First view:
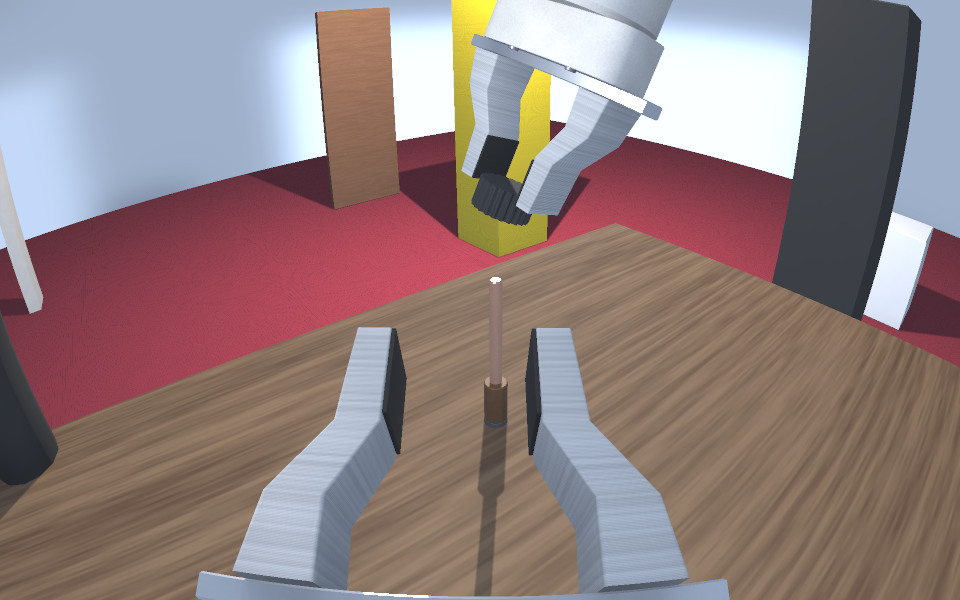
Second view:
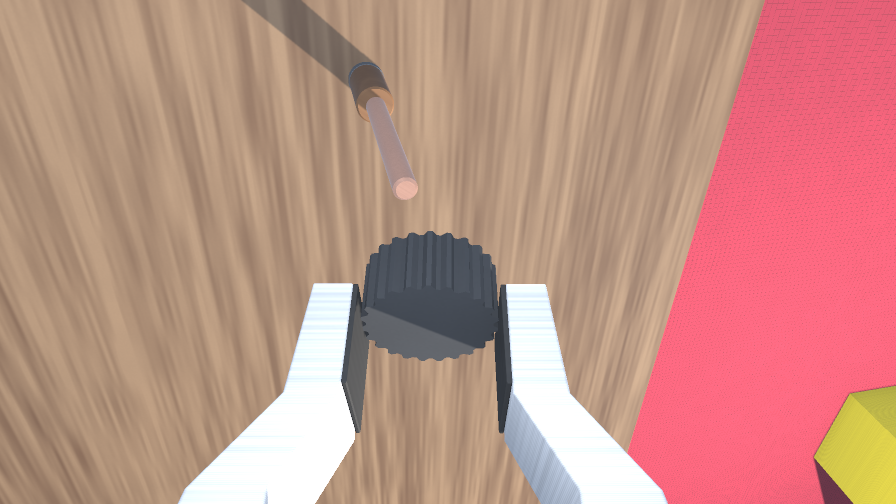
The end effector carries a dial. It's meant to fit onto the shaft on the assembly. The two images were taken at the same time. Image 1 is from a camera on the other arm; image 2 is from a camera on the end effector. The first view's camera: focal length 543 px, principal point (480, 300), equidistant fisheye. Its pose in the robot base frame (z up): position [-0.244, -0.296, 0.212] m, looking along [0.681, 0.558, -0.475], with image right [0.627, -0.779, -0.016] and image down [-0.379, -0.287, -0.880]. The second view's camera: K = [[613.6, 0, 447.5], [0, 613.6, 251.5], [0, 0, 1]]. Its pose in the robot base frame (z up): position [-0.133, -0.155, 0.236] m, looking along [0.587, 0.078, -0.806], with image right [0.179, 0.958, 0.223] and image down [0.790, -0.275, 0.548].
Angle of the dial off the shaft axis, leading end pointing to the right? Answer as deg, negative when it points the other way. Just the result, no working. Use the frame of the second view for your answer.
16
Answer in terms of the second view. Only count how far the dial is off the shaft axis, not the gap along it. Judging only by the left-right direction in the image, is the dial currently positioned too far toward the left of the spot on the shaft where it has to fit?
Yes
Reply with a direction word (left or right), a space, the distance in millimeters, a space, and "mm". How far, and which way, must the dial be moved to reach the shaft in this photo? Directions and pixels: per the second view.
right 1.0 mm
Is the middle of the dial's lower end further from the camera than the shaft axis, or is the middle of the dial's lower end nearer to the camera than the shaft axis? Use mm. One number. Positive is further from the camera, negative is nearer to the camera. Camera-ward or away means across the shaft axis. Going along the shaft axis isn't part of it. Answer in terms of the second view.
2.4
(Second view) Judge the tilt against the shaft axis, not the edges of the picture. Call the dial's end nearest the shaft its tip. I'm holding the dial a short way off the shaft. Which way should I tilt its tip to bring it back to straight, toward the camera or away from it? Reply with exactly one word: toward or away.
away
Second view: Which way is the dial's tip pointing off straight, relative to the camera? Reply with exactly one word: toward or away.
toward
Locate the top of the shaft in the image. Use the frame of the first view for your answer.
(495, 279)
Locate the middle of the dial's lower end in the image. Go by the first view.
(499, 211)
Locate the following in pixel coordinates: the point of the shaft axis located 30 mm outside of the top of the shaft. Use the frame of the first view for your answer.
(495, 222)
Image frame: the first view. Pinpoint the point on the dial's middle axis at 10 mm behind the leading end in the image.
(507, 192)
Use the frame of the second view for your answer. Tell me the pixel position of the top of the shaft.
(405, 190)
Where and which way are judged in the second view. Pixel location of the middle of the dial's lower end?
(431, 273)
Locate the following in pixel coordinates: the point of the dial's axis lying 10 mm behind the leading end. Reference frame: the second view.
(430, 311)
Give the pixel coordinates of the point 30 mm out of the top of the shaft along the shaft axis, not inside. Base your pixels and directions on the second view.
(427, 251)
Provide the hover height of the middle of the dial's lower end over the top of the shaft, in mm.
35.1 mm
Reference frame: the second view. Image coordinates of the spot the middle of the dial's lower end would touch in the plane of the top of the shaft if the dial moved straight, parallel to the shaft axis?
(405, 198)
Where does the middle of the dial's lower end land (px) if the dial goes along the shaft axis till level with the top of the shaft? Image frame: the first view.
(499, 278)
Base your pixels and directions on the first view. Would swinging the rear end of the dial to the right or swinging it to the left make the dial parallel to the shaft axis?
left
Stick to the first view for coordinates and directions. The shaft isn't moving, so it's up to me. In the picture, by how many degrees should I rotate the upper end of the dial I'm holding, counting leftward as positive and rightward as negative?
21°
